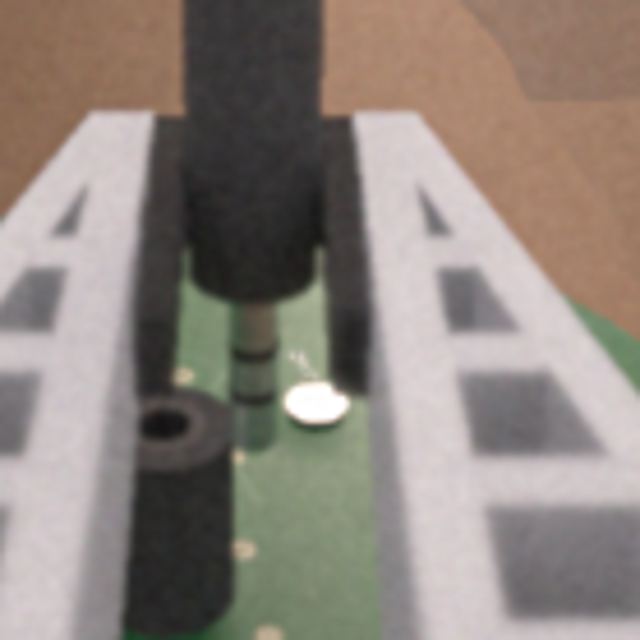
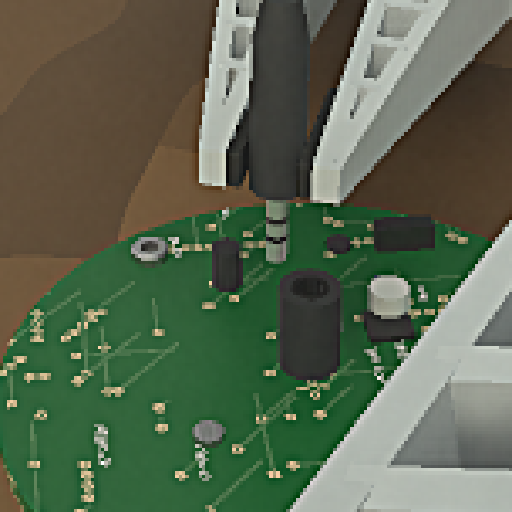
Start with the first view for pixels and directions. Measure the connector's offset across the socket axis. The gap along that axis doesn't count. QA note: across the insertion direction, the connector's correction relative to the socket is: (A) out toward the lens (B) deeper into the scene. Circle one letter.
B
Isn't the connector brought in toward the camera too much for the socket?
Yes
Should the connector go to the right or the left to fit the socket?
It should go to the left.
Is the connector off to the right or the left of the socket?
It's off to the right.
